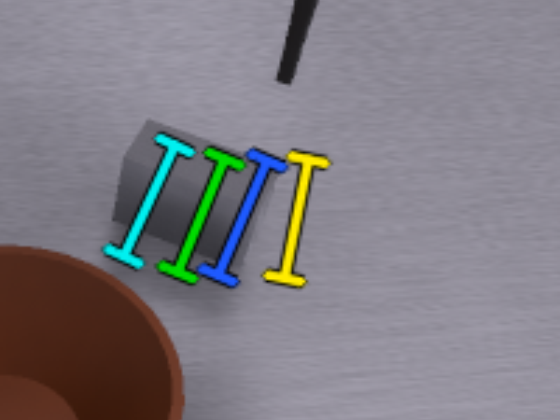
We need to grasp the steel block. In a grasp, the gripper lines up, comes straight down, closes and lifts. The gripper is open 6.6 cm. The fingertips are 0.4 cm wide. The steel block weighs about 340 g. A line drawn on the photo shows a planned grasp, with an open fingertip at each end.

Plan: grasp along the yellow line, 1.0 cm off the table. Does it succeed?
No
